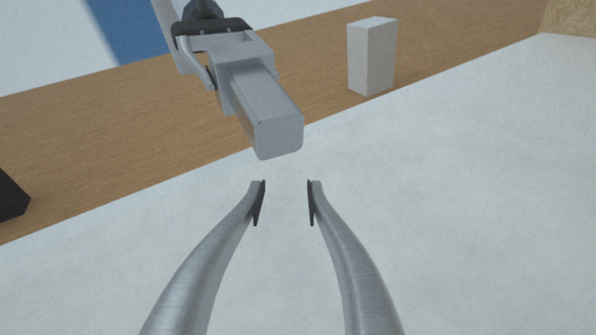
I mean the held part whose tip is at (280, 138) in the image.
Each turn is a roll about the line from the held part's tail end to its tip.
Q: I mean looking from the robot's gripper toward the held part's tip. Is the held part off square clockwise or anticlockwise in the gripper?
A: Clockwise

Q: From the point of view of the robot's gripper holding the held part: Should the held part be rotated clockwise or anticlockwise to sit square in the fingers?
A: Anticlockwise
